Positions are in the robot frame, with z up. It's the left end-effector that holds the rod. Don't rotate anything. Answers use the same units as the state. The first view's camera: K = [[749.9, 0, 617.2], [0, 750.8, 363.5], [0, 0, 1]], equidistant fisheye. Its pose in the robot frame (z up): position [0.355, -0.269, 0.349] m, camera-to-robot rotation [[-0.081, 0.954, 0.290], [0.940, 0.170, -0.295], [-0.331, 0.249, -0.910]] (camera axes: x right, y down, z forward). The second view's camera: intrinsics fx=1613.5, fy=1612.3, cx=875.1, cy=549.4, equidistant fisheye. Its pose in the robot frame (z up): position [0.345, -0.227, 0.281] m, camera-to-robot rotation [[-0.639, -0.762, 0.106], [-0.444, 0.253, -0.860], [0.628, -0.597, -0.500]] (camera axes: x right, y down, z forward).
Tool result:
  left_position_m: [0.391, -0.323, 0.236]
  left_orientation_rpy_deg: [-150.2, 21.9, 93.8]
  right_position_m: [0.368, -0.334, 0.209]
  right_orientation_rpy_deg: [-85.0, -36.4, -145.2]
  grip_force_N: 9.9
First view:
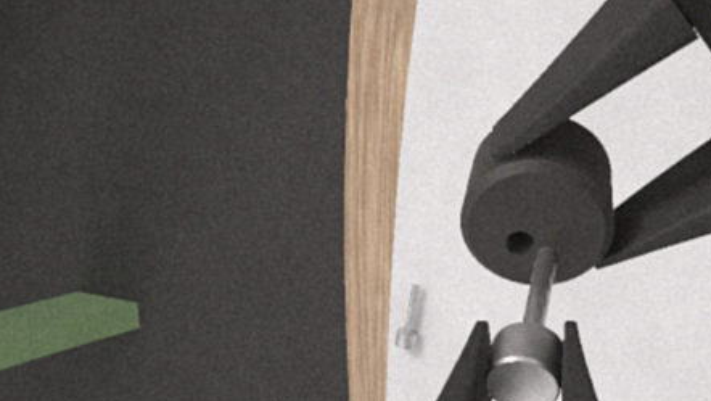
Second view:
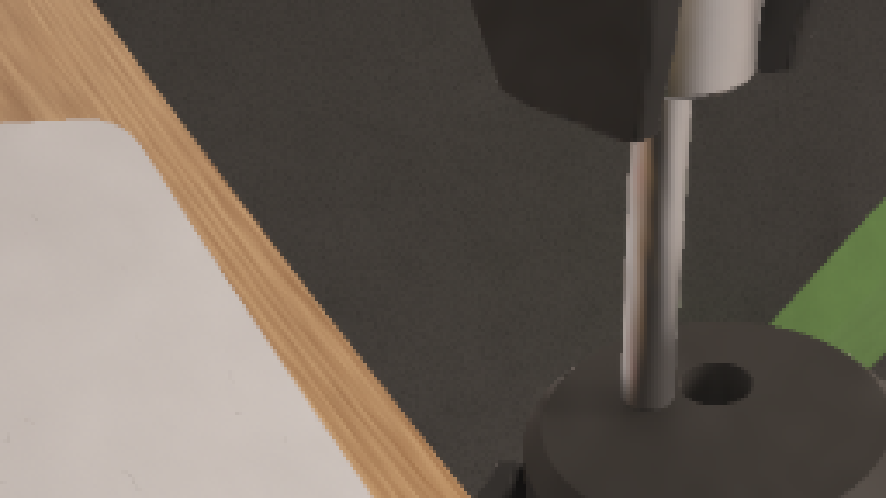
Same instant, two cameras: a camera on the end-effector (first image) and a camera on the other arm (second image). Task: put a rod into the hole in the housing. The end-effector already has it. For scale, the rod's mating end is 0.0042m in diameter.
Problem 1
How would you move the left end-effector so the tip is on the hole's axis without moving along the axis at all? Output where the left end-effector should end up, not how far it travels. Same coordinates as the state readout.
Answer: [0.389, -0.328, 0.239]
